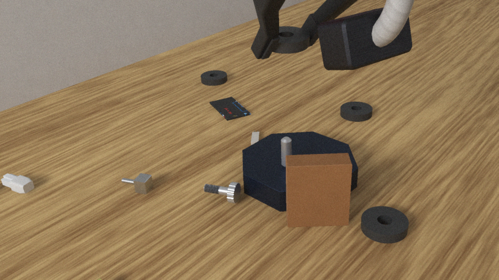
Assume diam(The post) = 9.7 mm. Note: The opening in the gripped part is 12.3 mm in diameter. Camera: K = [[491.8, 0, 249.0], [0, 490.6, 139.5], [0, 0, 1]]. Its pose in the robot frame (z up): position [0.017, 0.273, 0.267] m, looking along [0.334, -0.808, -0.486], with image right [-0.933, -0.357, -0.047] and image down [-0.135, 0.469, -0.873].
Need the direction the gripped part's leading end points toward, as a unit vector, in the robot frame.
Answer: [0.05, -0.05, -1.00]
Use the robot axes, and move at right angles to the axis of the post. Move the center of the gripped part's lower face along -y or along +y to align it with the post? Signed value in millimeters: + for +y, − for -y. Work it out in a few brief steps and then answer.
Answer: Move right ≈ -0.7 mm, along [-0.95, -0.30, 0.00]
Move farther from the camera ≈ 0.5 mm, along [0.30, -0.95, 0.00]
y: -0.7 × -0.3 + 0.5 × -0.95 = -0.3 mm
Final answer: -0.3
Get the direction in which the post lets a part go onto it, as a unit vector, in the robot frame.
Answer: [0.00, 0.00, -1.00]
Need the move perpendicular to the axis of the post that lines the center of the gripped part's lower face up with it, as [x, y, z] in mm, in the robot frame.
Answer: [0.8, -0.3, 0.0]
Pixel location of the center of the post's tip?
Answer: (286, 138)
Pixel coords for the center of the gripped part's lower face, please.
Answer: (285, 44)
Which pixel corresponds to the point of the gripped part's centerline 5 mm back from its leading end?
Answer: (286, 39)
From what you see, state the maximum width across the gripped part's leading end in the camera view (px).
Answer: 46
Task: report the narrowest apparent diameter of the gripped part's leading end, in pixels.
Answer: 17
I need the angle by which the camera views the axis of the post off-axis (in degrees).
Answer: 61
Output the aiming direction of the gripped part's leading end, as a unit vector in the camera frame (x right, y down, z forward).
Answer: [0.02, 0.84, 0.54]
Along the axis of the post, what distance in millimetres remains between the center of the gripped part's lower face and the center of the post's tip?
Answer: 88.0 mm
